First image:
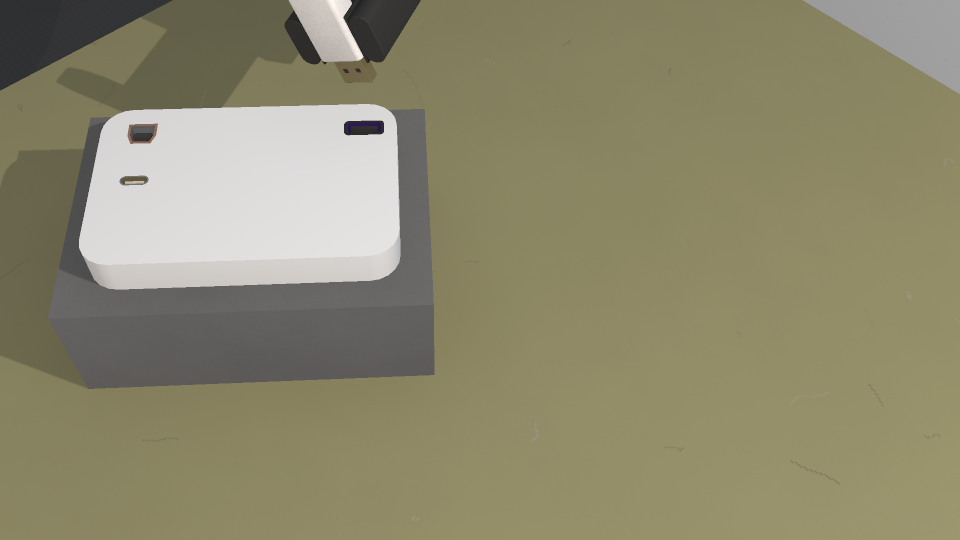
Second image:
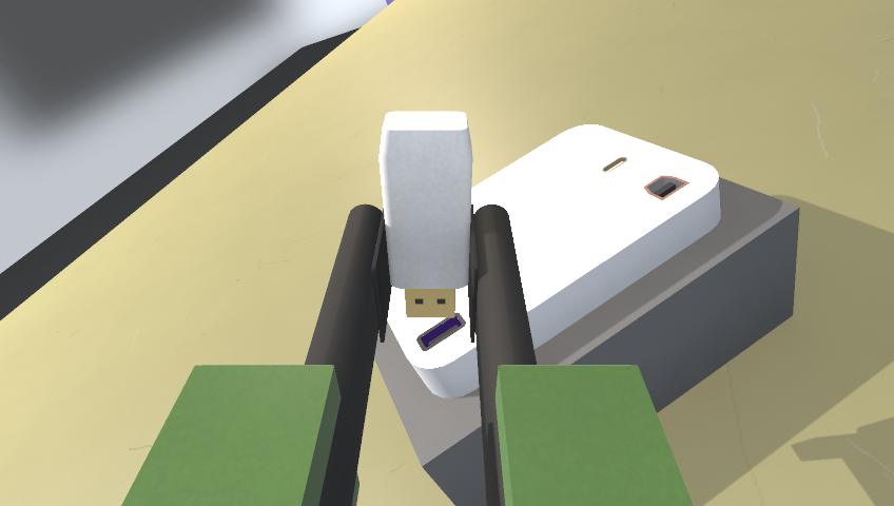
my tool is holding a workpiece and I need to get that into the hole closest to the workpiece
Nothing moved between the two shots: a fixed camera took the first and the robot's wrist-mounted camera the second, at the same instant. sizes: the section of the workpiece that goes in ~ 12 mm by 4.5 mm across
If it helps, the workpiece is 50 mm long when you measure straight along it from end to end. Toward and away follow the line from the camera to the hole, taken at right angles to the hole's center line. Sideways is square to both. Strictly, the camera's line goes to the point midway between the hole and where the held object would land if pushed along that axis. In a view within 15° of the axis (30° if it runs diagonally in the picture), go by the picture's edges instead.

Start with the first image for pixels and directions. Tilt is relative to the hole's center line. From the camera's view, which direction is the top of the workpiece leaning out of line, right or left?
Left
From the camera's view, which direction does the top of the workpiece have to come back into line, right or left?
Right
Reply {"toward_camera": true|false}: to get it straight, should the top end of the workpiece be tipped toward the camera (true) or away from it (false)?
{"toward_camera": true}
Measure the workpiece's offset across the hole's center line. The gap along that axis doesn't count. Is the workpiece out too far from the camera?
Yes
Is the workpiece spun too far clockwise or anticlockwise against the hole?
clockwise
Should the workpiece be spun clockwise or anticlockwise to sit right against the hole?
anticlockwise
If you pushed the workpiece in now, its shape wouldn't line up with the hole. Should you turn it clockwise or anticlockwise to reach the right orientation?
Turn it anticlockwise.
